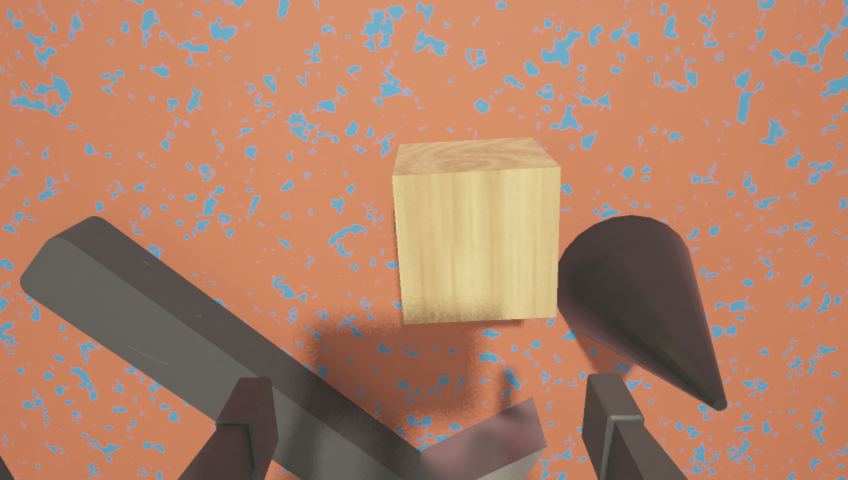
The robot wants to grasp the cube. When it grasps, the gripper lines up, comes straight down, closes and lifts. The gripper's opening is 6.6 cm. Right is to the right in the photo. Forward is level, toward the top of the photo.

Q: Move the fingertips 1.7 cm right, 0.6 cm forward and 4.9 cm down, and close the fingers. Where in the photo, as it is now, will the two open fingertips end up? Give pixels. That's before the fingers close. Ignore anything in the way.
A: (373, 285) and (598, 282)

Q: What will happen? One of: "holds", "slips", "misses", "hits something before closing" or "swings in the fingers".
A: misses
